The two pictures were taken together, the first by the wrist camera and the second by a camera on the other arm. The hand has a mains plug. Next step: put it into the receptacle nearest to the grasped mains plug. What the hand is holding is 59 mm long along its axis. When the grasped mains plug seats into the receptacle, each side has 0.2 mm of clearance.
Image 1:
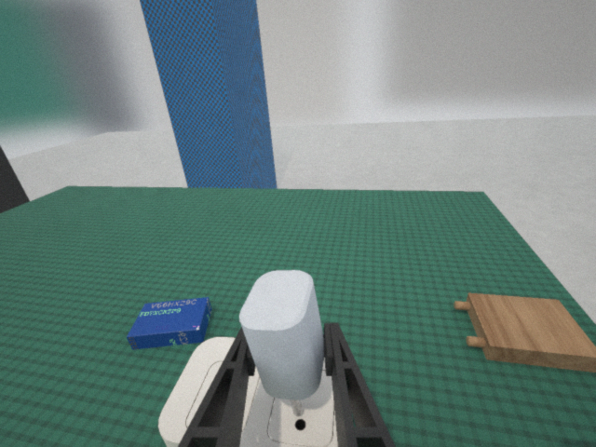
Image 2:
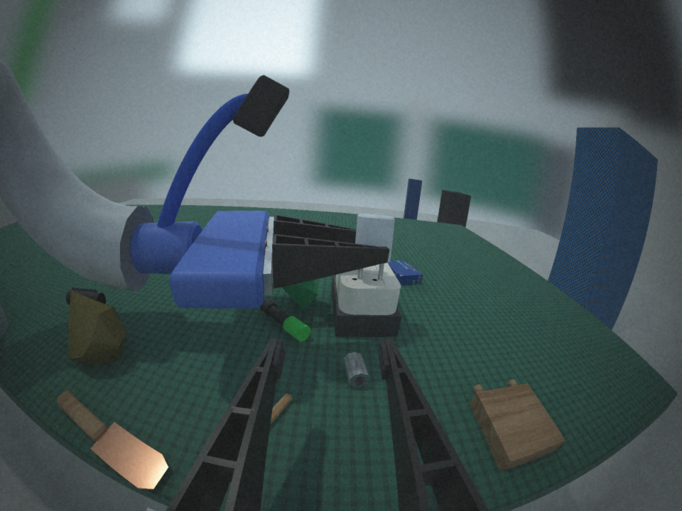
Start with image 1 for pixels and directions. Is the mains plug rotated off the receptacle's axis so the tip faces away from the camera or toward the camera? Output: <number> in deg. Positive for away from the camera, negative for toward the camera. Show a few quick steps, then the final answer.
If it were straight, the mains plug would be seen about 33° from end-on
It's seen about 35° from end-on
Its rear end leans 35 - 33 = 2° away from the camera, so its tip points toward the camera
Answer: -2

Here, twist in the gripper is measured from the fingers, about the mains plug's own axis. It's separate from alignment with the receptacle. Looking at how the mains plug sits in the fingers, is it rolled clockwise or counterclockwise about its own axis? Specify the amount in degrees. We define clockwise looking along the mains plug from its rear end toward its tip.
12° clockwise

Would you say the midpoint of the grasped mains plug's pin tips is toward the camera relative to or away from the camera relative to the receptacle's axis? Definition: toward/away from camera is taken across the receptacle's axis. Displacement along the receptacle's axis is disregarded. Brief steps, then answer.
Image 1: tip at (302, 391), receptacle at (303, 402)
Image 2: tip at (369, 278), receptacle at (364, 279)
Let g be the gap along the axis, d the offset away from image 1's camera, and s the offset to the right in image 1
s ≈ 0.1 mm
In image 1 it looks 4.4 mm out along the axis: 0.52 g + 0.85 d = 4.4
In image 2 it looks 1.2 mm out along the axis: 0.91 g + 0.18 d - 0.37 s = 1.2
Solving: g = 0.4 mm, d = 4.9 mm
Answer: away

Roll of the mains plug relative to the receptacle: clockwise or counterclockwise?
clockwise
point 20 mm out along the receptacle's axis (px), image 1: (300, 373)
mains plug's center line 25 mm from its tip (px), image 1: (293, 354)
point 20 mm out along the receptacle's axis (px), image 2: (367, 259)
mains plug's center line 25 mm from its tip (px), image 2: (372, 252)
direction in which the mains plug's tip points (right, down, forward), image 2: [-0.07, 0.97, 0.24]
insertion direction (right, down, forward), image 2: [-0.08, 0.94, 0.34]
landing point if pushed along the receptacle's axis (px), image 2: (369, 279)
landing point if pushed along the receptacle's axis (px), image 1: (302, 391)
